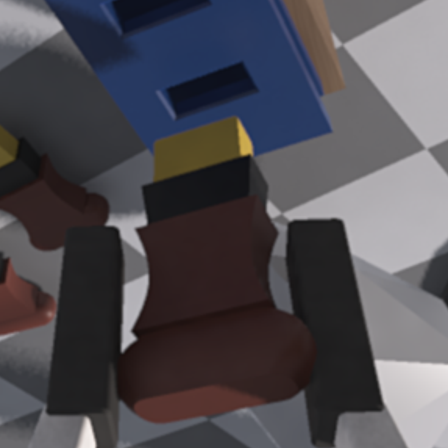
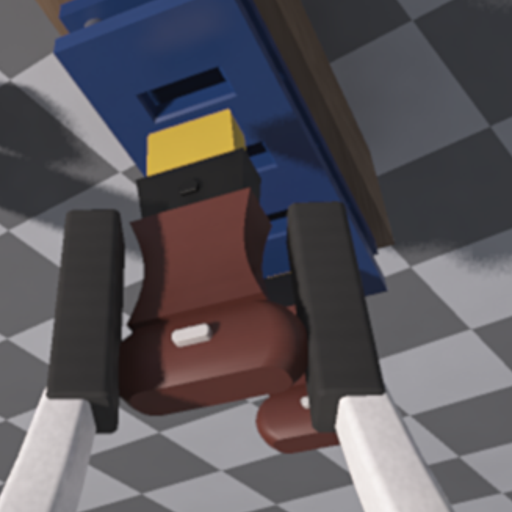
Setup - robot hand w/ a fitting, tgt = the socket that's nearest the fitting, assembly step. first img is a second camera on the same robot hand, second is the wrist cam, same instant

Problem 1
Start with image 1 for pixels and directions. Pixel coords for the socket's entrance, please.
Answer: (207, 91)

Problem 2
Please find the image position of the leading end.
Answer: (202, 140)

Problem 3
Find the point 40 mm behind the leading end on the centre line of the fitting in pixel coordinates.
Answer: (212, 347)

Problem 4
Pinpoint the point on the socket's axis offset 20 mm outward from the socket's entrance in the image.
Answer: (212, 172)

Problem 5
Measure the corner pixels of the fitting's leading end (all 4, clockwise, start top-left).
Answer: (156, 140), (235, 115), (248, 139), (171, 163)

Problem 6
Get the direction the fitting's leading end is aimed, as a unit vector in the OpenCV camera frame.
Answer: [0.04, -0.65, 0.76]

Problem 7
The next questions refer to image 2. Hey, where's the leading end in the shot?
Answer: (195, 133)

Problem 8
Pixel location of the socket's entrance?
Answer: (186, 95)

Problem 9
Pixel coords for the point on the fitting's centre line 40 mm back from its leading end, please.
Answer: (206, 340)

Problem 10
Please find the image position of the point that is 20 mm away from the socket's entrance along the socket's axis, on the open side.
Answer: (189, 176)

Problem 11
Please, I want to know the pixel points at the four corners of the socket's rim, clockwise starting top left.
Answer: (139, 96), (218, 68), (233, 94), (156, 120)

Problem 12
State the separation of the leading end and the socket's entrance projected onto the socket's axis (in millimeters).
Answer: 11.2 mm

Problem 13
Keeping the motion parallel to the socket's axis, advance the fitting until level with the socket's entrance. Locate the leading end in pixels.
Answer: (193, 90)

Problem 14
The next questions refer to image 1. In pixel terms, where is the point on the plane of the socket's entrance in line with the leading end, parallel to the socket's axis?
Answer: (199, 96)

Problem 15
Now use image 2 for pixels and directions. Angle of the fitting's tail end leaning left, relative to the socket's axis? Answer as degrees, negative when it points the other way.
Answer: 0

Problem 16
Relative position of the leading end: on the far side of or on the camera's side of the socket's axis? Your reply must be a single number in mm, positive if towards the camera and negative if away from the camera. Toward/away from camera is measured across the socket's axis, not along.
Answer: 1.3

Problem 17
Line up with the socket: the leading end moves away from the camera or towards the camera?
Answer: away

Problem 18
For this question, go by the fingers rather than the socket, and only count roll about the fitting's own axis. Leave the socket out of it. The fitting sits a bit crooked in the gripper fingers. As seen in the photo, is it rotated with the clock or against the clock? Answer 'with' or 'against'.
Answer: against
